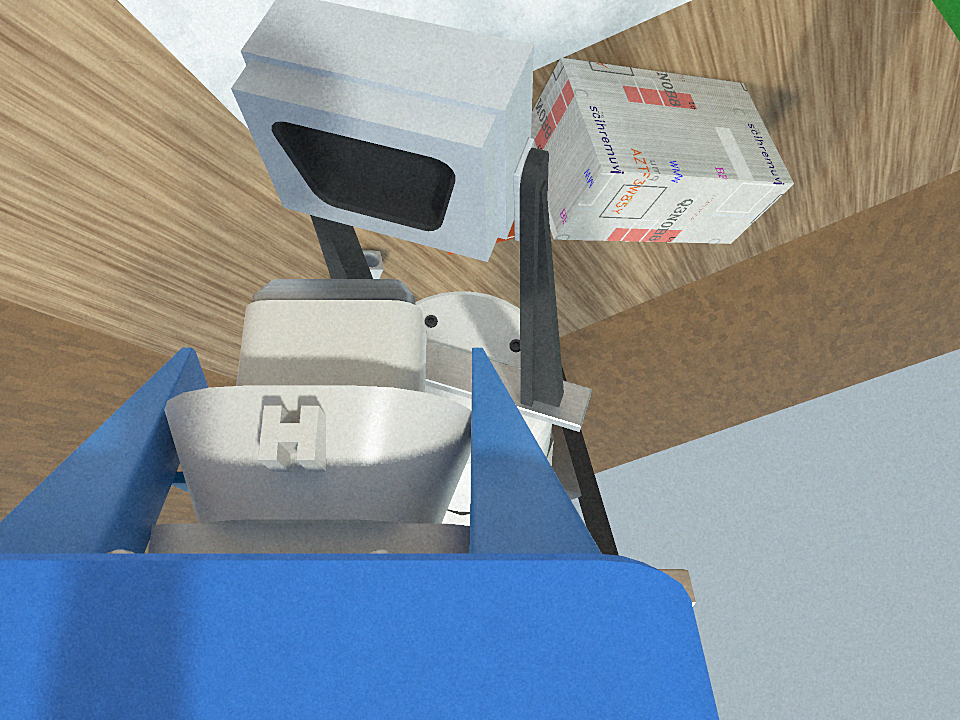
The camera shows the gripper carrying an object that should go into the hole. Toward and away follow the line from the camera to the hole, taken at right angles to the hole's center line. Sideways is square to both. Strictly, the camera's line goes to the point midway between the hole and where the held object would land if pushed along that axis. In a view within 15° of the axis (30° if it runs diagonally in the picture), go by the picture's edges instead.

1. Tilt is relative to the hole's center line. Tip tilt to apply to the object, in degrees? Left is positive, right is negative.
-20°
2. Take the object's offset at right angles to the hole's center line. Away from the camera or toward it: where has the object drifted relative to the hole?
Away from it
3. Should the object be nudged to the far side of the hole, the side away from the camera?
No
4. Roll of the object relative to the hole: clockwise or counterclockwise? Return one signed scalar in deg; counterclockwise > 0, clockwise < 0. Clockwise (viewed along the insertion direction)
-3
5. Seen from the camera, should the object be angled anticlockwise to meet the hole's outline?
Yes
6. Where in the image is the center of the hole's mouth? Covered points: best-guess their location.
(369, 182)
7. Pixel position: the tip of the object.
(342, 296)
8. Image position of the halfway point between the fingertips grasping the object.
(337, 368)
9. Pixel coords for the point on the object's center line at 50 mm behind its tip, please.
(324, 532)
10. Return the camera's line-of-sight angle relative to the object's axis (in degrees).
65°
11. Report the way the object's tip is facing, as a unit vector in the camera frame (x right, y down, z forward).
[0.00, -0.94, 0.35]
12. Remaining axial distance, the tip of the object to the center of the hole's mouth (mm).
12.5 mm
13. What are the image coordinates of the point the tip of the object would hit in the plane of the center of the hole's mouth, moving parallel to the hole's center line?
(364, 250)
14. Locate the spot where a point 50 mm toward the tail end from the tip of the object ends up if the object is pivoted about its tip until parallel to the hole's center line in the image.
(233, 513)
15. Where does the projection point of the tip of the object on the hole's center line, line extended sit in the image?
(342, 232)
